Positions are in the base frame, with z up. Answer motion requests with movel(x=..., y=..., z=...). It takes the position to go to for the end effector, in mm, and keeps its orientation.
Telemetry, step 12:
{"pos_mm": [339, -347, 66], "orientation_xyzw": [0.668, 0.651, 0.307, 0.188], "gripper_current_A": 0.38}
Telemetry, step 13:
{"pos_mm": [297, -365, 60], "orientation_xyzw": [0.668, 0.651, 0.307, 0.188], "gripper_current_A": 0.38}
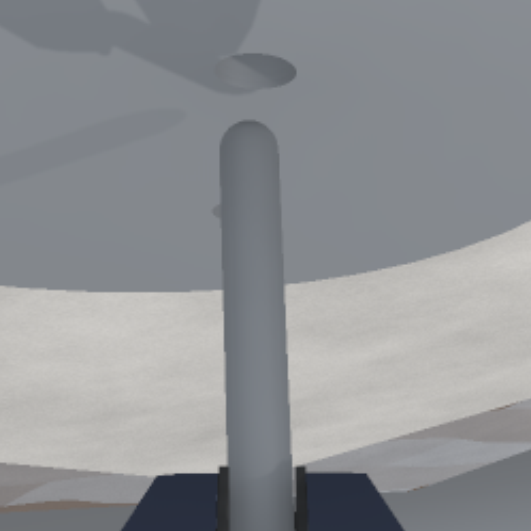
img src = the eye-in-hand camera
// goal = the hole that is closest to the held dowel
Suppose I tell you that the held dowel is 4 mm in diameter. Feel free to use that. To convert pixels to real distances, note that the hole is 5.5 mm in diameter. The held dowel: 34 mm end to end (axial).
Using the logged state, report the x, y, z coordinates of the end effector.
[297, -365, 60]
